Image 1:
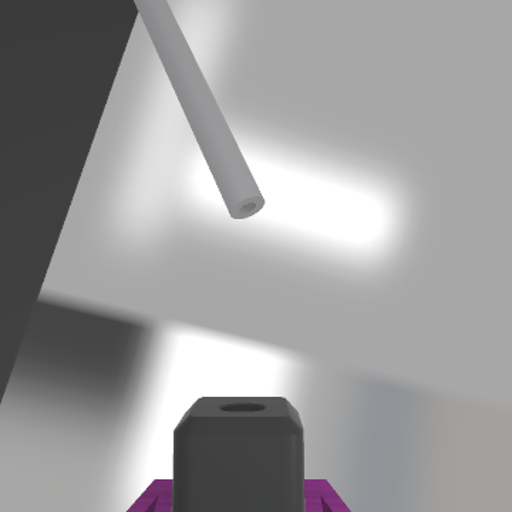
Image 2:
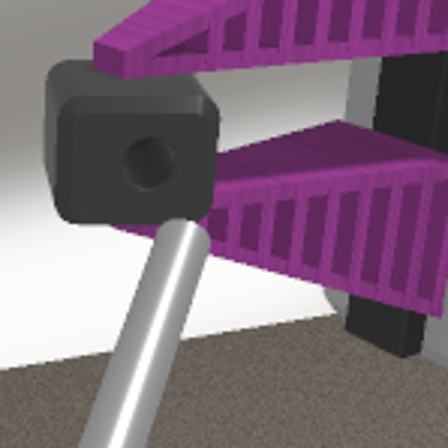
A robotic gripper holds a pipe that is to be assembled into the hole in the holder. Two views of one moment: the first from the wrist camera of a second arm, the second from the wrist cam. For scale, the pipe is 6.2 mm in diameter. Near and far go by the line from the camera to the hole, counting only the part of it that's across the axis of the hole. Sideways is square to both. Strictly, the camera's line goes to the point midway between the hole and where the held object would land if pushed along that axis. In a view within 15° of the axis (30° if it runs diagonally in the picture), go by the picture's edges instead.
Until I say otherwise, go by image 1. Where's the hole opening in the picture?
[242, 407]
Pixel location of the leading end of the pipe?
[247, 208]
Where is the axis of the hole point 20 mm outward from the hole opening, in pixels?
[242, 275]
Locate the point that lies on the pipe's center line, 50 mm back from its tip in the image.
[156, 13]
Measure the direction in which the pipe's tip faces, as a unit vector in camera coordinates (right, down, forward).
[0.39, 0.77, -0.51]
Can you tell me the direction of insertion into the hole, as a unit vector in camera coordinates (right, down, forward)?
[0.00, 0.98, -0.20]
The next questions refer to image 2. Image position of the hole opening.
[149, 163]
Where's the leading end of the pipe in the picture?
[183, 239]
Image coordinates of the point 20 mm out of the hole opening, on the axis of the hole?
[174, 213]
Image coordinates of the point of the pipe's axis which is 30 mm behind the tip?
[114, 439]
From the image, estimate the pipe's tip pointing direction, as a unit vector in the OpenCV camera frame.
[0.33, -0.70, 0.63]
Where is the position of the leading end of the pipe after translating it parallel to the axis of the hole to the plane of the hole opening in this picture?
[143, 158]
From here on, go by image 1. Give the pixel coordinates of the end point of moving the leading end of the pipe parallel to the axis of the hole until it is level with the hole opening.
[246, 406]
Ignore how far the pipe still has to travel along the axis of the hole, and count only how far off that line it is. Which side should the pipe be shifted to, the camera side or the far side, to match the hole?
The camera side, 0.8 mm.
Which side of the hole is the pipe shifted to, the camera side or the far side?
The far side, 0.8 mm.
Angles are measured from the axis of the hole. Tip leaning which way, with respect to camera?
Toward the camera.
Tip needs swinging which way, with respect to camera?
Away from the camera.
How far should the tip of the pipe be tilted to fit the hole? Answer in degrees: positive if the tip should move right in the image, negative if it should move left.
-22.2°
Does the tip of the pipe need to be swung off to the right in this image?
No.
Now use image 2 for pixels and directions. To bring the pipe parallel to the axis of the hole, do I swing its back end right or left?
right
